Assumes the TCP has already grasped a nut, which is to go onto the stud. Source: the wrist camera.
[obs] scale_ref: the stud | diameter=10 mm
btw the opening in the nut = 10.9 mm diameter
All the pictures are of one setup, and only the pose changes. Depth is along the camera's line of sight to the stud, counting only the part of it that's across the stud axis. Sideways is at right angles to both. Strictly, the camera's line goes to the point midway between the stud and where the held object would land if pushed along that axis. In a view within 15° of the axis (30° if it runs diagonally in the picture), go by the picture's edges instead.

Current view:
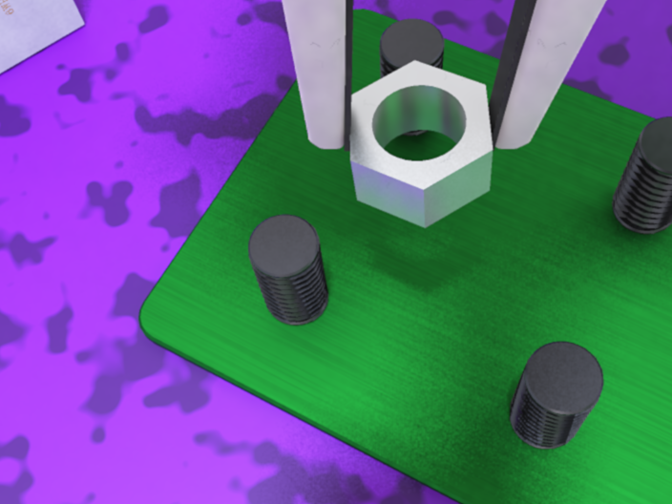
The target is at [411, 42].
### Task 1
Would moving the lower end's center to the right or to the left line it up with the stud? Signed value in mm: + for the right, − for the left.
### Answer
-1.6

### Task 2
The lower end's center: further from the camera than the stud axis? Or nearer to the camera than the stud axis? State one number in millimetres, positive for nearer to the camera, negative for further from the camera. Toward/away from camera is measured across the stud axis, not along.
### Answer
+28.8

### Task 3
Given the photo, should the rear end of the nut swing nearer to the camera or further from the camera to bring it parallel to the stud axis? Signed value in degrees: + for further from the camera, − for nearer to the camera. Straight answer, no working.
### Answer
-2

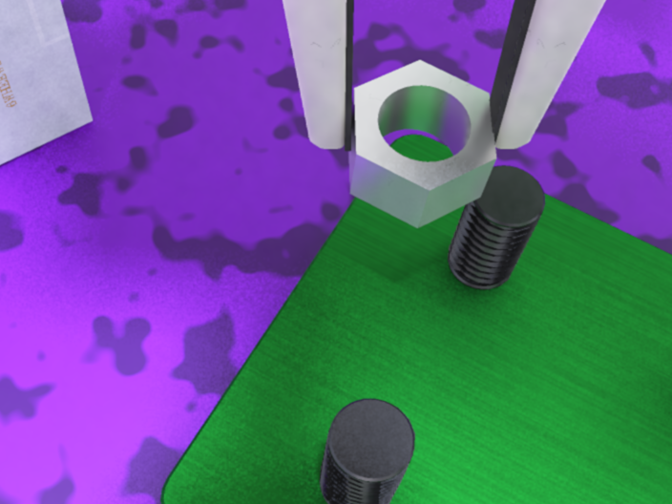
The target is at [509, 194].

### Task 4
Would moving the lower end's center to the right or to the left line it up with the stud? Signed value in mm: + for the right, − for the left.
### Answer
+12.7

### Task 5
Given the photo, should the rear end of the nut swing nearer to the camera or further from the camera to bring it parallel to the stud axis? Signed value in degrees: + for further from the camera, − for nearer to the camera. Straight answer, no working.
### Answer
+2

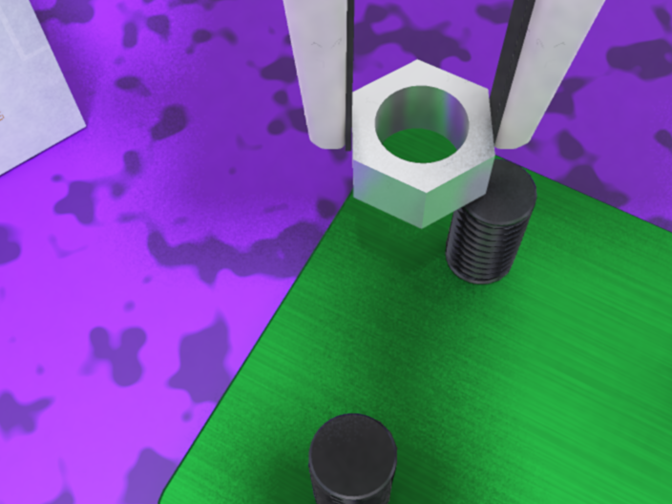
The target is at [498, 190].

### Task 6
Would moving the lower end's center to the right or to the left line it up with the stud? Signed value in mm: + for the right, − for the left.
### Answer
+10.5

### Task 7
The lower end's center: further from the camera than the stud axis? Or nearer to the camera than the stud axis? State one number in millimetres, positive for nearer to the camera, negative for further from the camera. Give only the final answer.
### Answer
-0.4

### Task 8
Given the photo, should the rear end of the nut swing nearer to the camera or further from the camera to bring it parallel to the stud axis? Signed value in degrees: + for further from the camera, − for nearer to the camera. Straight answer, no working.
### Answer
0

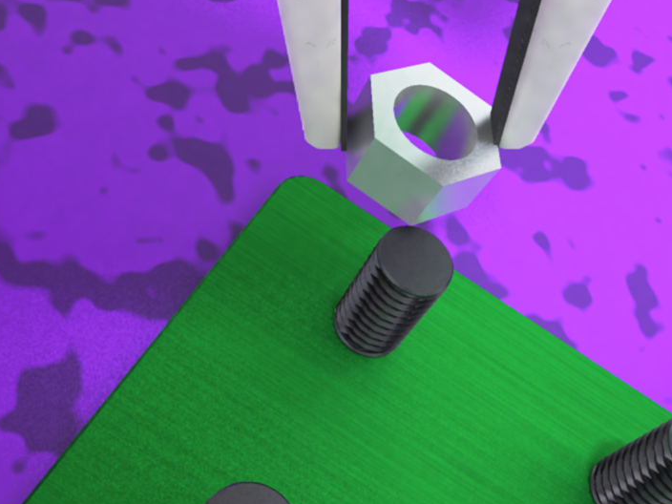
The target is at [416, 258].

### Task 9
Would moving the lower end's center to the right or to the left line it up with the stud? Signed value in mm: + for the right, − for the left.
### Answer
+7.5

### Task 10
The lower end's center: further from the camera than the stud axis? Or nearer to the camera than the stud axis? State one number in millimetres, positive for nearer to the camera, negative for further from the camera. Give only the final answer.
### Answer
-10.7

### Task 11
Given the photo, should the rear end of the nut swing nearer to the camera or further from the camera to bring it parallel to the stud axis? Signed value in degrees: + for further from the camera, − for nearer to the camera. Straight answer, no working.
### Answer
-2

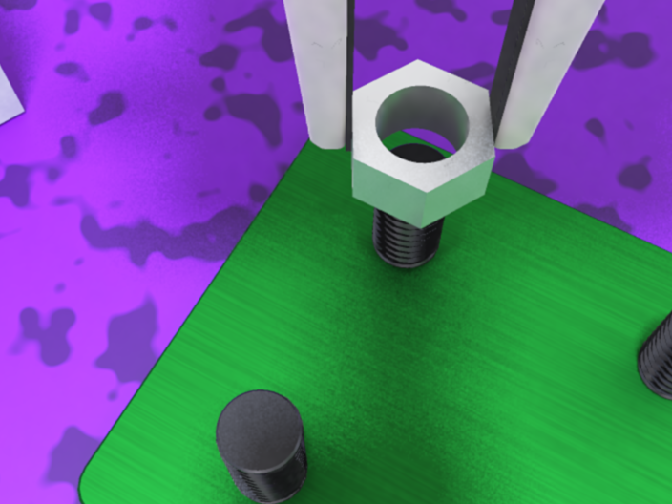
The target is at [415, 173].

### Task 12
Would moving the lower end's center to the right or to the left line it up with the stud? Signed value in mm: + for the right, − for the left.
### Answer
0.0

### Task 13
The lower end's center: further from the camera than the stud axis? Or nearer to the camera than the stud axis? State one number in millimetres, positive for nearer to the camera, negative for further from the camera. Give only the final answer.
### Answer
0.0

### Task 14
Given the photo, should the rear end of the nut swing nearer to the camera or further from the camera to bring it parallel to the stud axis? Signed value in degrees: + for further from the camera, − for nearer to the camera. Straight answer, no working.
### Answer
0

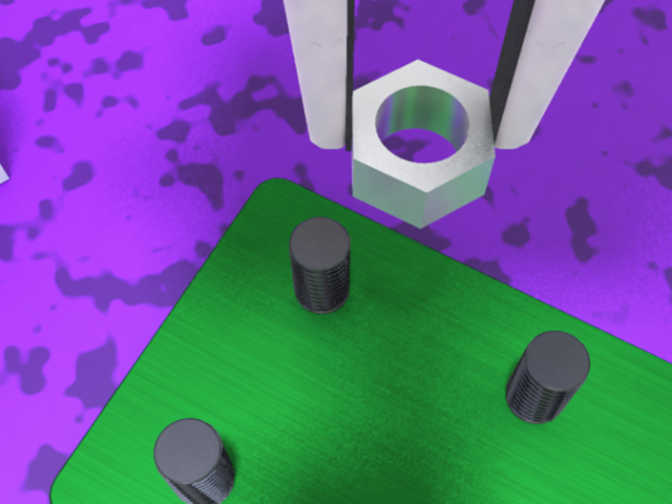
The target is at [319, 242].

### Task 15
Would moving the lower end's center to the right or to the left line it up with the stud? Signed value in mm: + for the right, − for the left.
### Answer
-12.9

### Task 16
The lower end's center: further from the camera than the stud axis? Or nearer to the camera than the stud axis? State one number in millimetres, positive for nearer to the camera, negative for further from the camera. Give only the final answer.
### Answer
+4.2

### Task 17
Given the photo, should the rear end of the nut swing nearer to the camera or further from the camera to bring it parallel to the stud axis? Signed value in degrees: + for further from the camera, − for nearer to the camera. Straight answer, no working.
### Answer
0

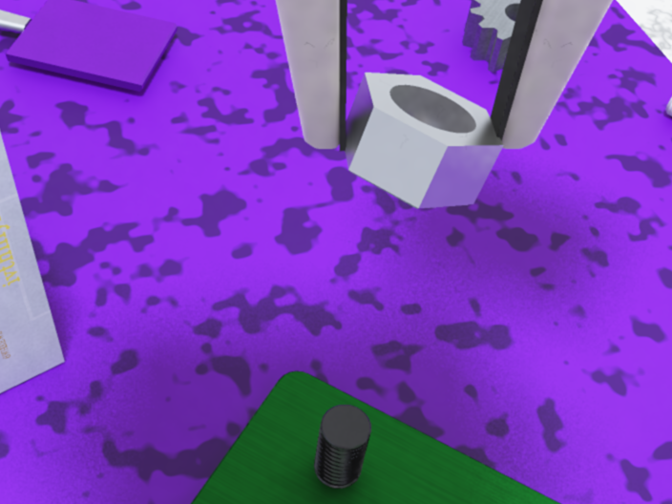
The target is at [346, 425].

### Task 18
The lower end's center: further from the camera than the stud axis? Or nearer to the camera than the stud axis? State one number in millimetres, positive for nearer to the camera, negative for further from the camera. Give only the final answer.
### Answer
+3.9

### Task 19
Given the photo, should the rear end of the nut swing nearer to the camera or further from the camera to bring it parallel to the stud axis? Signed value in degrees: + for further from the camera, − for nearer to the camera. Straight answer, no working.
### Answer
-18
